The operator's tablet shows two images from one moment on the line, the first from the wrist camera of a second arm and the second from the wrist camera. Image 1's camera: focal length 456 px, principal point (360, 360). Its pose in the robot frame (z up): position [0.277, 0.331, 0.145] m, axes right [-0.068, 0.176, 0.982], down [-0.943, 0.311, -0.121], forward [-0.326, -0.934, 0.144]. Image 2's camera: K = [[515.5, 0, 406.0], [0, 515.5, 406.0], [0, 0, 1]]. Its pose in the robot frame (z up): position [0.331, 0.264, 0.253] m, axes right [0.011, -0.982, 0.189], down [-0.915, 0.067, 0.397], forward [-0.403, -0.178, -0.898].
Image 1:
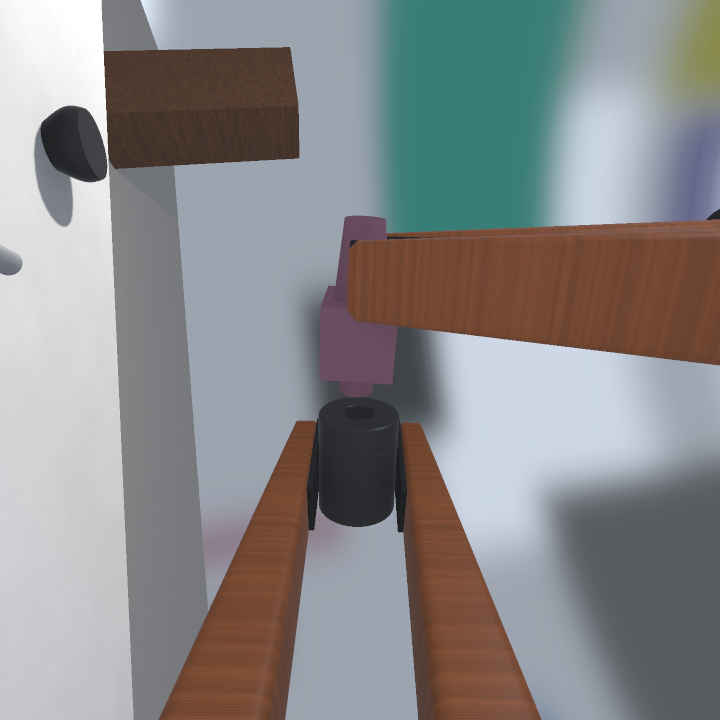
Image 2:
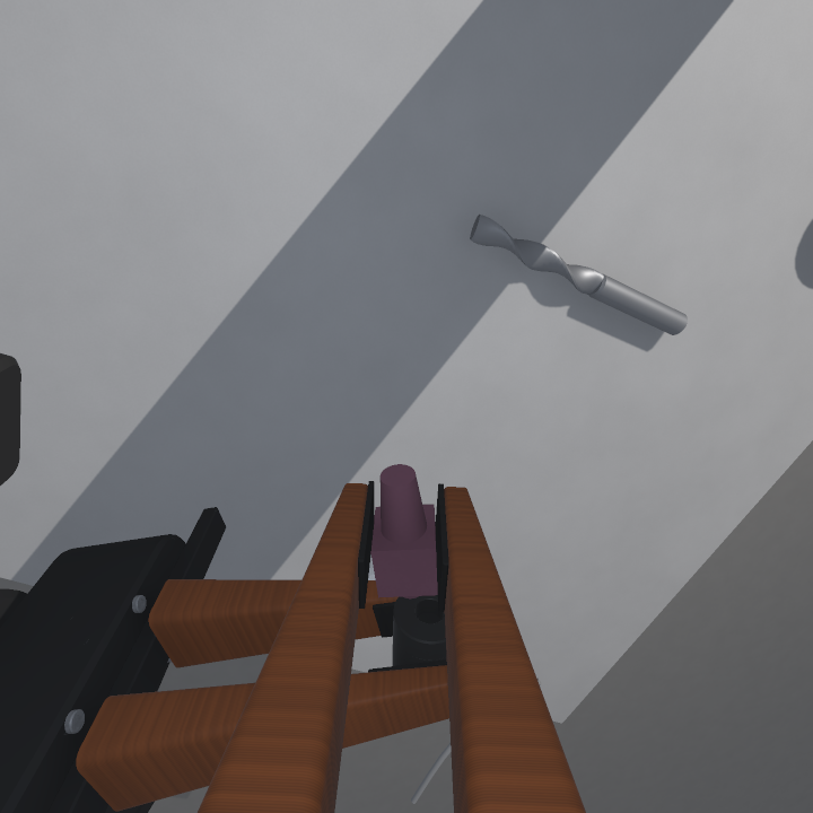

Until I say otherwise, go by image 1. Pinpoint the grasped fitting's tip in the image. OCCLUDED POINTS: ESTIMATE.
(356, 389)
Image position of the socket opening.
(359, 412)
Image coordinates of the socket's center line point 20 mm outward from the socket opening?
(361, 325)
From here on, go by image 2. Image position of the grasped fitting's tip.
(411, 587)
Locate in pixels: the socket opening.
(429, 610)
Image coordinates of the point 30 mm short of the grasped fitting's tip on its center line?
(399, 492)
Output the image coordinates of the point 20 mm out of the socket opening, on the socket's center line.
(434, 552)
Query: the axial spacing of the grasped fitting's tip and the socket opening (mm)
7.4 mm
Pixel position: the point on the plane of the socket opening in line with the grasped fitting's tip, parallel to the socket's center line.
(410, 607)
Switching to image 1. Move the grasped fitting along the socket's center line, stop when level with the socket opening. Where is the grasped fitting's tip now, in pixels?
(355, 421)
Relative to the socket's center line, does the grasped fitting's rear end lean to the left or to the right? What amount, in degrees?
Right, 2°
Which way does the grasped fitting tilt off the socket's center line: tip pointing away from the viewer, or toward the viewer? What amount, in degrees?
Away, 7°
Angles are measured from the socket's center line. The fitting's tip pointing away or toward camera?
away
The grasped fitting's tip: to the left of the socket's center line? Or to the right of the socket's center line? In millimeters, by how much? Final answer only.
Left, 0.8 mm
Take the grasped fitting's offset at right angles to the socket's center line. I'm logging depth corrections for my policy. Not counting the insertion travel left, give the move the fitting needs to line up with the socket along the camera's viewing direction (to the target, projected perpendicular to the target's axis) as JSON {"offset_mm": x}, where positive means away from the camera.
{"offset_mm": 4.9}
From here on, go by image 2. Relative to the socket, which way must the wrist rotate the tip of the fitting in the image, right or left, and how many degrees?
Left, 6 degrees
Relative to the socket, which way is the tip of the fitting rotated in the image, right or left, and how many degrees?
Right, 6 degrees
